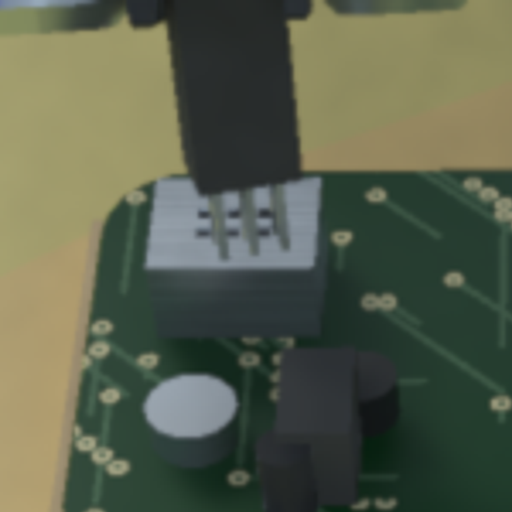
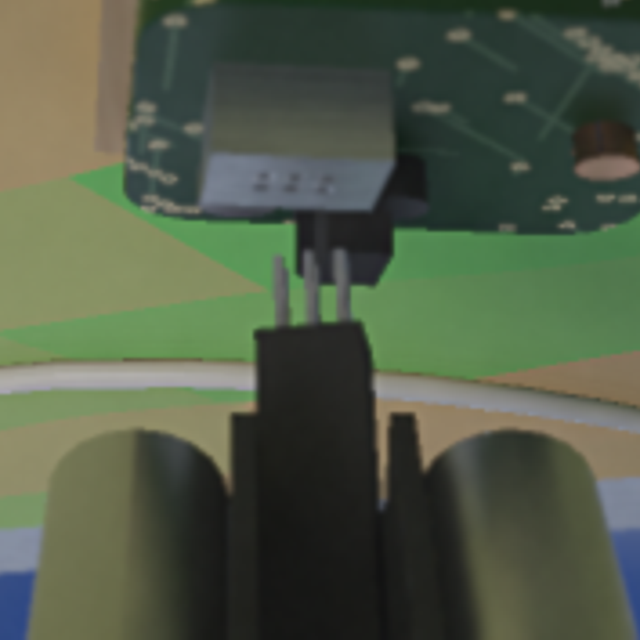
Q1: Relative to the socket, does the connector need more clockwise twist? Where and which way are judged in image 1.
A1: Yes.
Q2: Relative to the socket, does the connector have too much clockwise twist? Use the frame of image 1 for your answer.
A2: No.
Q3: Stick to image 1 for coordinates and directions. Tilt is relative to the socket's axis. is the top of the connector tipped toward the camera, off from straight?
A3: no
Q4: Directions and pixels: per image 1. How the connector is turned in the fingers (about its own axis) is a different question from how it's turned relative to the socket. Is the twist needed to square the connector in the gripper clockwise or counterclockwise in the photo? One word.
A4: clockwise
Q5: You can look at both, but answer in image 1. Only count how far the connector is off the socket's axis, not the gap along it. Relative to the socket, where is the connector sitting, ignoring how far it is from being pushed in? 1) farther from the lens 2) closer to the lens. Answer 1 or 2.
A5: 2
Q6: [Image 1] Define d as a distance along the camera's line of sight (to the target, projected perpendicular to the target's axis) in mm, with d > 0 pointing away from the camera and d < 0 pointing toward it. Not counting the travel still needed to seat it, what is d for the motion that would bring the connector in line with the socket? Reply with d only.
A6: 8.0
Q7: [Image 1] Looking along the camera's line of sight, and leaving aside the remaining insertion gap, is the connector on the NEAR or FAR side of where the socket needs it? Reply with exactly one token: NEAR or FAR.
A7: NEAR
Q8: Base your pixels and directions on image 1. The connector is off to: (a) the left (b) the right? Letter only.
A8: b
